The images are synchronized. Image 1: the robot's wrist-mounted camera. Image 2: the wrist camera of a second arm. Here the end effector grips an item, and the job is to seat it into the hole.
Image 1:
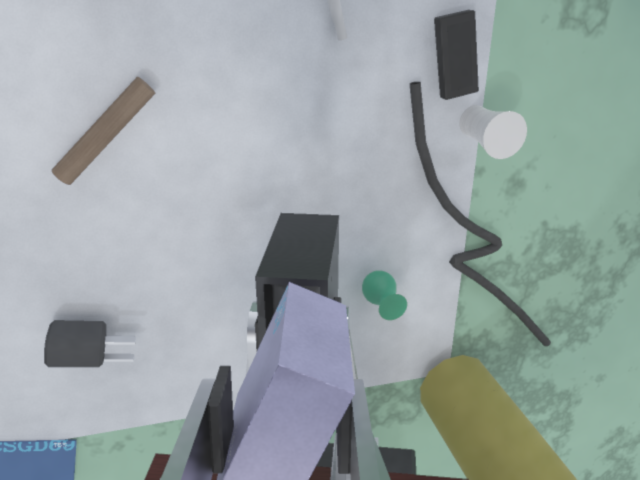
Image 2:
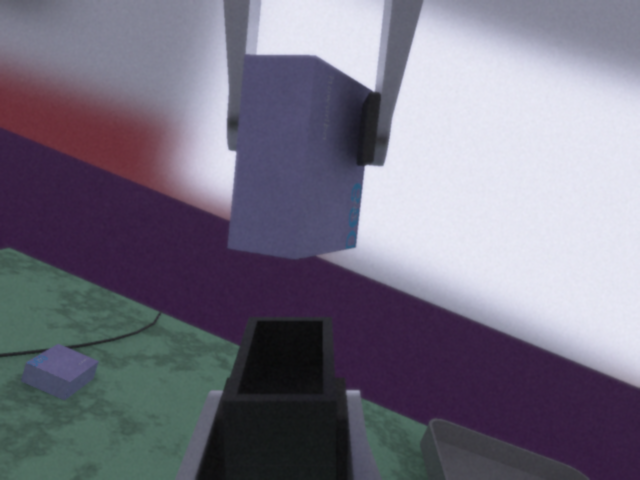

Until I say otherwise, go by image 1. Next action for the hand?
Swing the item's rear end 4.0 degrees left and 9.6 degrees farther from the camera, pivoting on its leading end. Roll it 23.8 degrees counterclockwise, as seen from its rear end. Move the item 10.9 mm farther from the camera. Then guide it straight in.

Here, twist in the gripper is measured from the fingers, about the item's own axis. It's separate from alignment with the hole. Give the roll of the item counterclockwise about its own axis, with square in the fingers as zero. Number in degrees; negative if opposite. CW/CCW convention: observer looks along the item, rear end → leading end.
-23.8

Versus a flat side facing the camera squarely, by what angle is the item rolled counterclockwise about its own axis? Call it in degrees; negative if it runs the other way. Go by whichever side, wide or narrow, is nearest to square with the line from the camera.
-18.2
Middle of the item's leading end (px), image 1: x=290, y=350
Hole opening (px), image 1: x=292, y=336
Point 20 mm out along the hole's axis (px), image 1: x=281, y=382
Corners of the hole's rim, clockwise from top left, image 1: x=263, y=283, x=319, y=286, x=320, y=384, x=268, y=381
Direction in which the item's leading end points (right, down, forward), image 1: [0.00, -0.32, 0.95]
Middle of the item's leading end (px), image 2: x=298, y=248
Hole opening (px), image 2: x=285, y=352
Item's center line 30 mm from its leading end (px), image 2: x=312, y=111
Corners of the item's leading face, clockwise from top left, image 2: x=227, y=248, x=300, y=239, x=356, y=248, x=295, y=259
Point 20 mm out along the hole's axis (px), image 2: x=284, y=261
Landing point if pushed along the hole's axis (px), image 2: x=299, y=331
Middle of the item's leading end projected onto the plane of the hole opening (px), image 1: x=300, y=306
